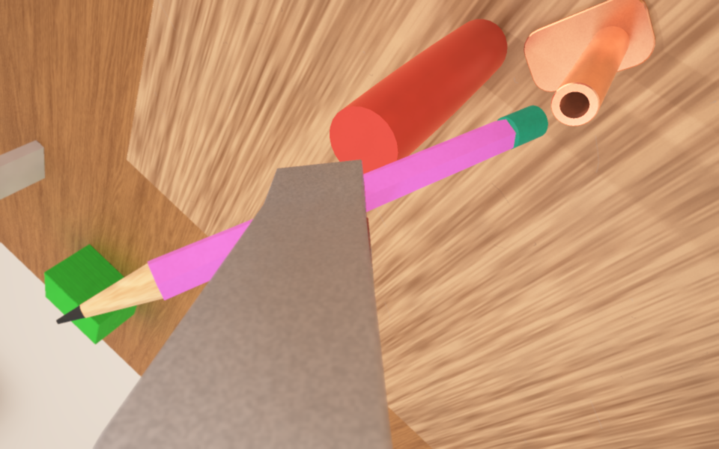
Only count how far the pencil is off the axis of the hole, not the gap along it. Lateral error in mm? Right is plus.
-4.4 mm

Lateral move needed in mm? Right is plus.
4.4 mm

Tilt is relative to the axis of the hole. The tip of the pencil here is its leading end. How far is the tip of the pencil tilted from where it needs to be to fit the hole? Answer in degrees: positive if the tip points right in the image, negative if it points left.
+28°

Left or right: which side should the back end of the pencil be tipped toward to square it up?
Right

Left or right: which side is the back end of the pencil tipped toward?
Left

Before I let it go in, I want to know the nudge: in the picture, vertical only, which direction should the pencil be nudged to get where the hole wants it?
Down

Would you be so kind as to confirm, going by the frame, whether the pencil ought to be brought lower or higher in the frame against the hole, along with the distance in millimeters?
Lower, 10.3 mm

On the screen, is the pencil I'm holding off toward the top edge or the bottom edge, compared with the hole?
top
